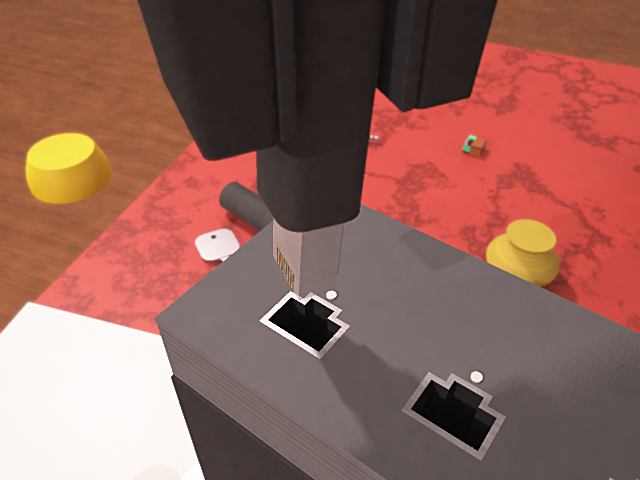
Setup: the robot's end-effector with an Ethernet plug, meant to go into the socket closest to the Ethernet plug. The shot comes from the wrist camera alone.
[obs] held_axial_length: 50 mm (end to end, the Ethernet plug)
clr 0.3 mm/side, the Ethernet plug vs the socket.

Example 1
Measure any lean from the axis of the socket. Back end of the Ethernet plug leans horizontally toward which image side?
Right
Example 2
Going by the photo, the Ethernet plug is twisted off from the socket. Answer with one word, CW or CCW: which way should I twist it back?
CCW
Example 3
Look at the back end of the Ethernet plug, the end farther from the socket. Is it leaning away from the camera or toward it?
Away
